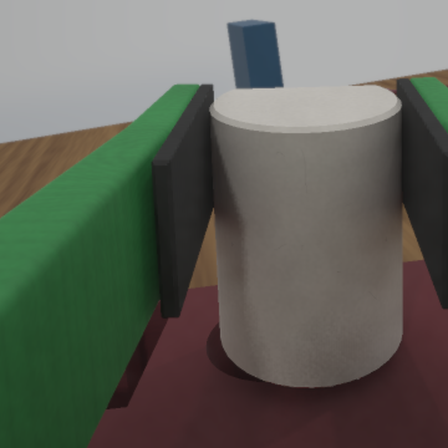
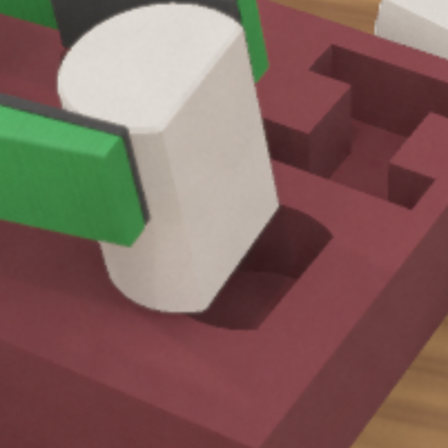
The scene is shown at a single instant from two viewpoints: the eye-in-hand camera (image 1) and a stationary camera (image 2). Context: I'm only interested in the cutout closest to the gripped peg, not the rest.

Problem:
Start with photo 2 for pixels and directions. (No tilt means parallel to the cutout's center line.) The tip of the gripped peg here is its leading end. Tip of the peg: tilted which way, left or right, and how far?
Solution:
8° to the right
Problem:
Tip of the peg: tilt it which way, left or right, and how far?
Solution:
8° to the left
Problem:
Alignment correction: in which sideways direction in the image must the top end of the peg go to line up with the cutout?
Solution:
Right
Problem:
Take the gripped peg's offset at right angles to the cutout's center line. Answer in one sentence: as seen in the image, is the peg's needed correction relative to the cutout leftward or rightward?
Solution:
Its needed correction is rightward.
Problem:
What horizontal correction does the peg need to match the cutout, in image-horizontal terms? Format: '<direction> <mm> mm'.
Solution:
right 8.8 mm
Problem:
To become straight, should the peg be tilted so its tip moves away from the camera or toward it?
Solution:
It should be tilted so its tip moves toward the camera.
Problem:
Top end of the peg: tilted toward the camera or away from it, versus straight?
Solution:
Toward
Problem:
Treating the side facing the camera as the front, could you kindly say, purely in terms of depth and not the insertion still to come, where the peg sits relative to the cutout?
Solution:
Behind it
